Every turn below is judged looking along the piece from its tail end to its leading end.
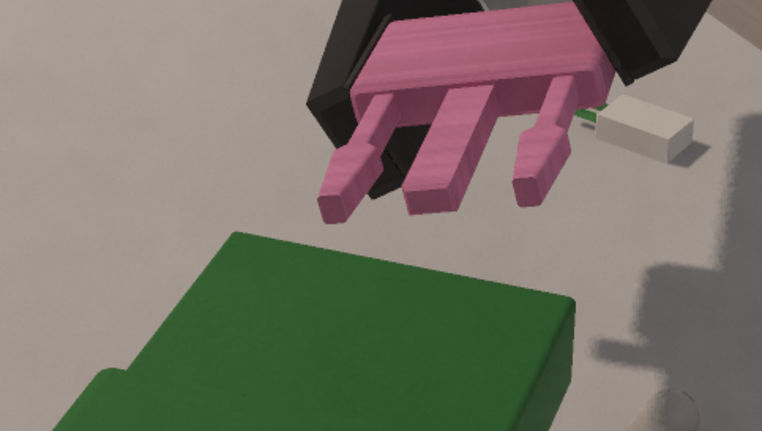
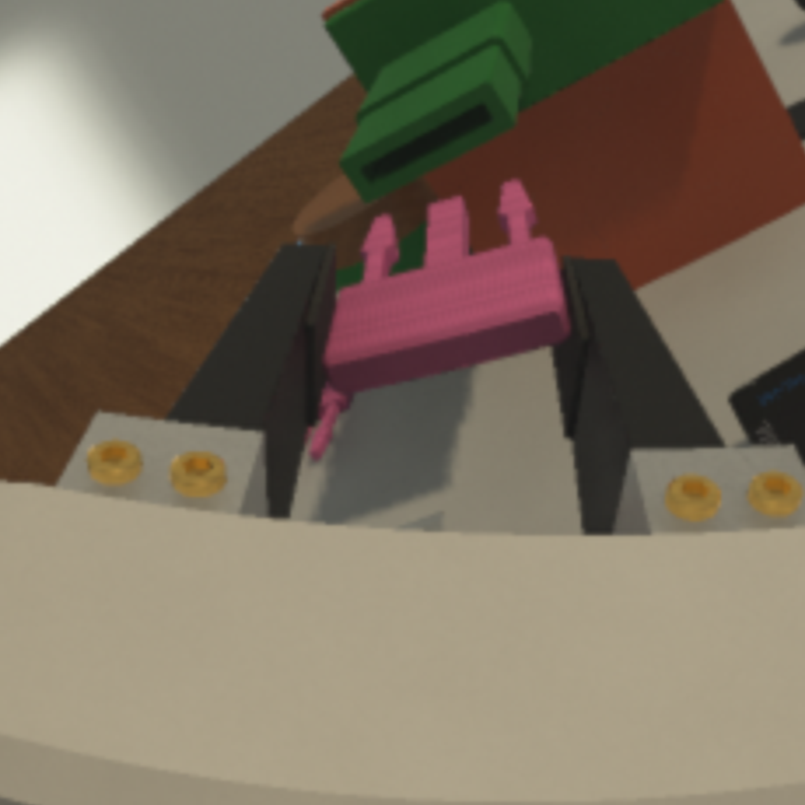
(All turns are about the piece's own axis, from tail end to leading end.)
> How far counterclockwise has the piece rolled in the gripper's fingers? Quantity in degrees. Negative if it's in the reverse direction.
+19.7
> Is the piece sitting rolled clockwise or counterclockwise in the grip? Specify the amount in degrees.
19.7° counterclockwise
